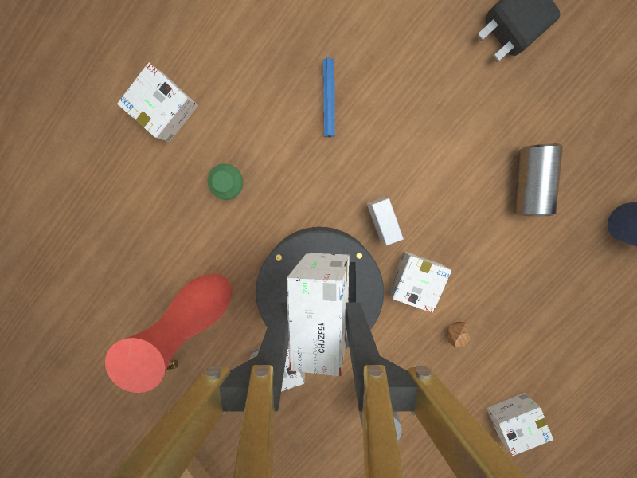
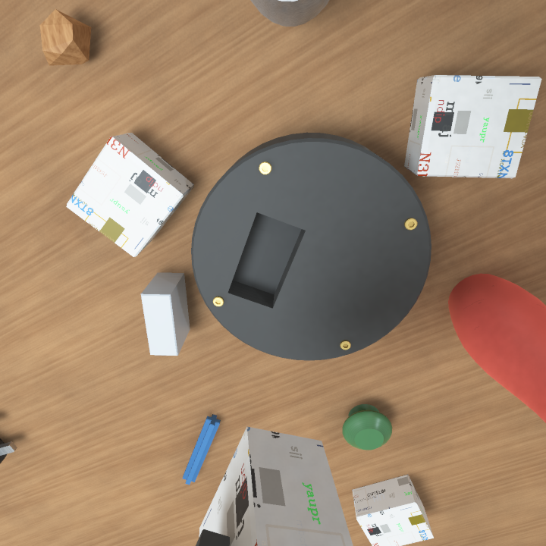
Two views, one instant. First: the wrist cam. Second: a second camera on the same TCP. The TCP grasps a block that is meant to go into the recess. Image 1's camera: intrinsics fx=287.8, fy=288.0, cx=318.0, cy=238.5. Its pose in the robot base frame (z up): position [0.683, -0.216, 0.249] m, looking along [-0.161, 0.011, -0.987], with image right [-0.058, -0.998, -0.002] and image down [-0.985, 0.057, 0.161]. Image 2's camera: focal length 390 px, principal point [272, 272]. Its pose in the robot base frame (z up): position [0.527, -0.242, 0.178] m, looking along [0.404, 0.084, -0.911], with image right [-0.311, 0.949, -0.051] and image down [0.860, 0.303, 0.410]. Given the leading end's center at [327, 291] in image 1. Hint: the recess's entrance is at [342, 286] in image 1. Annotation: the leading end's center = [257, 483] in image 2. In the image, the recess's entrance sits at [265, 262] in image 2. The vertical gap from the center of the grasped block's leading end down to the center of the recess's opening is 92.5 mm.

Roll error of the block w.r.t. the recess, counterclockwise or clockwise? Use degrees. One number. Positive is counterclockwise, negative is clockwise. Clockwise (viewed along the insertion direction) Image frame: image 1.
-1
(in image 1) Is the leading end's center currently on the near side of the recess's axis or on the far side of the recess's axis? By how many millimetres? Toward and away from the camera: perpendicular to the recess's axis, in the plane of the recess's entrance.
near side, 31.2 mm
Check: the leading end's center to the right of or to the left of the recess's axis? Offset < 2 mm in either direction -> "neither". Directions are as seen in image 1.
left
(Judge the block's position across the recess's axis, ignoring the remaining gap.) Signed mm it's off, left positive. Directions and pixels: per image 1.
10.1 mm
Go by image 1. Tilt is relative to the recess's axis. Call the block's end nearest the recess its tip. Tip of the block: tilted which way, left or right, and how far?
10° to the right
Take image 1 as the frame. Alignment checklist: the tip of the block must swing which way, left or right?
left
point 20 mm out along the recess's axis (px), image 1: [344, 294]
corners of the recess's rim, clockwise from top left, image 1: [328, 262], [355, 262], [355, 310], [329, 310]
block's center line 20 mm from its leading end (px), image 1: [322, 307]
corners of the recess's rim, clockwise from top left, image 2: [256, 212], [305, 230], [272, 308], [227, 292]
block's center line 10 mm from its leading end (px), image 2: [261, 516]
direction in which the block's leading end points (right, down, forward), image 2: [-0.13, -0.42, 0.90]
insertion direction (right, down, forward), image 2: [0.05, -0.41, 0.91]
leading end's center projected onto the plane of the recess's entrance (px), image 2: [273, 321]
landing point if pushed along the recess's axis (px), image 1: [324, 254]
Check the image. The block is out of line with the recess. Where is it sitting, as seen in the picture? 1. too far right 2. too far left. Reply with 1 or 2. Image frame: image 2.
1
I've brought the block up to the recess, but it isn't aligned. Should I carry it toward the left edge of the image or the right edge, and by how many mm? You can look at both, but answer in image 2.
The left edge, 7.8 mm
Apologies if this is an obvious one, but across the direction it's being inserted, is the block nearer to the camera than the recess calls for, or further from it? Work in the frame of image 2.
further
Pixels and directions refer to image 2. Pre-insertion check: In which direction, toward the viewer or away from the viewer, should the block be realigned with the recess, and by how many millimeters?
Toward the viewer, 31.8 mm
